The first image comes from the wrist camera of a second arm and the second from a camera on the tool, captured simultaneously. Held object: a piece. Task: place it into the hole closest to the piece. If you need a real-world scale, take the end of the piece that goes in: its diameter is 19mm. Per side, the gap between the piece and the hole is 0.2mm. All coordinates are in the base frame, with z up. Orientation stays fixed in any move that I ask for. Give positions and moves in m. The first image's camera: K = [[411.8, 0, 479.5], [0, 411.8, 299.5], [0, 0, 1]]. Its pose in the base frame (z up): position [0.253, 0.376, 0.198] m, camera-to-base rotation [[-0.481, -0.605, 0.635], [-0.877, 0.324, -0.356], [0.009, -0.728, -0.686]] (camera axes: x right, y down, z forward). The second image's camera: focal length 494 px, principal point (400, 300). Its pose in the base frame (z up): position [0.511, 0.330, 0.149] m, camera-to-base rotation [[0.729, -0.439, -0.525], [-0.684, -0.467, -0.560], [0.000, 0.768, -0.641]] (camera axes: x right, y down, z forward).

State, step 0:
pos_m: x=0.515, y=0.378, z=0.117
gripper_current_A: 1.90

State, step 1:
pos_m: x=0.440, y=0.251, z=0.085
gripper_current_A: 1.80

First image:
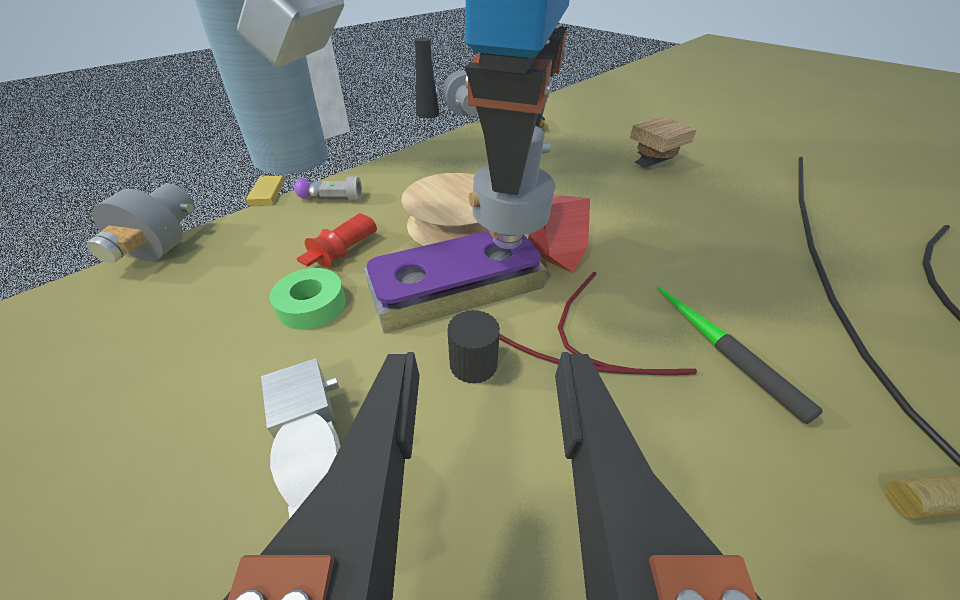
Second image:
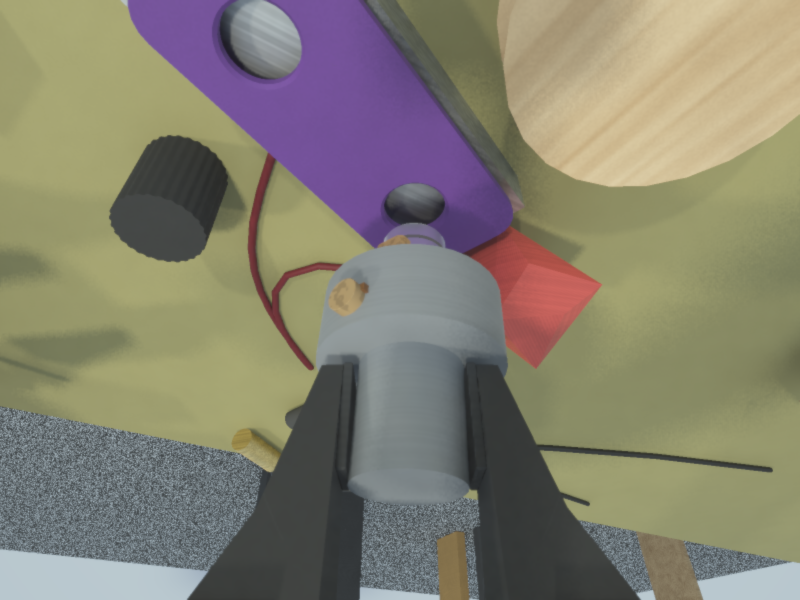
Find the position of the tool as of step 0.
x=0.515, y=0.378, z=0.117
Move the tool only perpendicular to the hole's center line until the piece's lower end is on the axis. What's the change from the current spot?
x=0.004, y=0.004, z=0.000
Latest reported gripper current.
1.80 A
